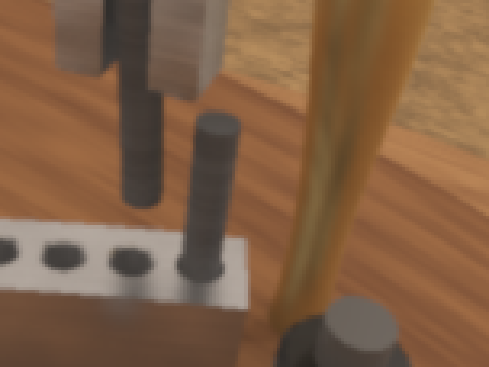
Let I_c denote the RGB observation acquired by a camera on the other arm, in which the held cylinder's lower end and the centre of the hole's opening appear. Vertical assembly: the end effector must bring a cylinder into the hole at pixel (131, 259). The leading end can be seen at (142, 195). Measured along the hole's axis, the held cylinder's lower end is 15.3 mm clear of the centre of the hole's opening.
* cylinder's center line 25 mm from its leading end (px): (141, 112)
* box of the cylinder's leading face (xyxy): [121, 181, 163, 209]
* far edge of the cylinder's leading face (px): (142, 181)
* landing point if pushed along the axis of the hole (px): (139, 243)
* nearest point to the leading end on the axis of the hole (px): (134, 211)
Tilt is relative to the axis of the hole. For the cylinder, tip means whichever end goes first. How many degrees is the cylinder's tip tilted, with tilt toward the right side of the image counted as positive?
3°
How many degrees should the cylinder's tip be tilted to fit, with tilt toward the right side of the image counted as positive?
-3°
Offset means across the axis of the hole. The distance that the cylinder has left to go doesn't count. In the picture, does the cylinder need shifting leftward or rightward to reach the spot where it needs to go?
It needs shifting leftward.
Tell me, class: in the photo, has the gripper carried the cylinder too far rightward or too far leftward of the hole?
It has carried it too far rightward.
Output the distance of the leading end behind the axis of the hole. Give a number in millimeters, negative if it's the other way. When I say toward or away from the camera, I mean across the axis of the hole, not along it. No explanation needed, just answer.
6.3
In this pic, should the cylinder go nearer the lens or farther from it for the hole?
Nearer
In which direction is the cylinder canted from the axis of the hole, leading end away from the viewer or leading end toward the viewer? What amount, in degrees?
away, 6°
